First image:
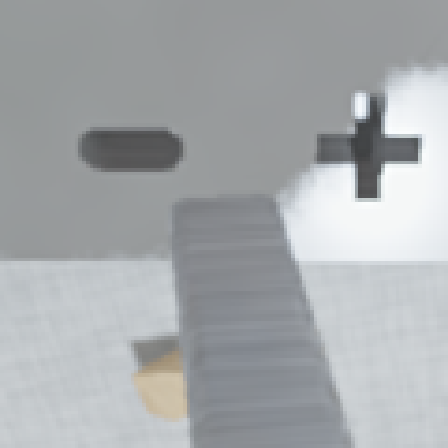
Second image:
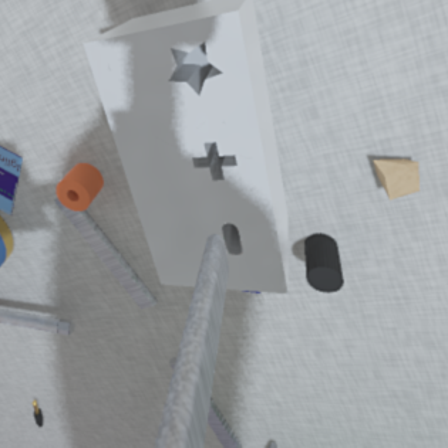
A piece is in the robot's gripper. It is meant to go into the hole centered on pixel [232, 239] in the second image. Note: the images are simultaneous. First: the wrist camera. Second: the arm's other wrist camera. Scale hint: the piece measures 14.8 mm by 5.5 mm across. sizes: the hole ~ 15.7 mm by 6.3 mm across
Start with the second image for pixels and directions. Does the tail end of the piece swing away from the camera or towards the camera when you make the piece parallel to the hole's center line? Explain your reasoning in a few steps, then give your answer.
If it were straight, the piece would be seen about 46° from end-on
It's seen about 37° from end-on
Its tail end leans 46 - 37 = 9° towards the camera, so its tip points away from the camera
=> Away

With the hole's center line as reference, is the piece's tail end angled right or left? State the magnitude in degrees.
Right, 1°

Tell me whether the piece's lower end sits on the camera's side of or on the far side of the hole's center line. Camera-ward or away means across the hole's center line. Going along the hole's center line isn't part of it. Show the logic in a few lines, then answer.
The second image: tip at x=218, y=254, hole at x=232, y=239
The first image: tip at x=224, y=216, hole at x=130, y=150
Let g be the gap along the axis, d the offset away from the second image's camera, and s the offset to the right in the second image
s ≈ -3.8 mm
In the second image it looks 5.4 mm out along the axis: 0.69 g + 0.73 d + 0.01 s = 5.4
In the first image it looks 14.0 mm across the axis (right is positive): -0.99 d + 0.14 s = 14.0
Solving: g = 23.4 mm, d = -14.7 mm
=> Camera's side

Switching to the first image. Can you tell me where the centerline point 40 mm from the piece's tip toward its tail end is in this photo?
x=260, y=391

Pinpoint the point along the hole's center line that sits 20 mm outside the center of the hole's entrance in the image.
x=111, y=198

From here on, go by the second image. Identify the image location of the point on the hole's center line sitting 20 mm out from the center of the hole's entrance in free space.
x=224, y=281

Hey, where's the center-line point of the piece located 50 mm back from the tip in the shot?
x=186, y=415

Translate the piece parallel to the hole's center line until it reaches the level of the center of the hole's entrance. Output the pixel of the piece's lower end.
x=228, y=208

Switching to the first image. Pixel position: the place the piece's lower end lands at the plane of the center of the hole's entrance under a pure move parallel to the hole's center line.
x=232, y=158
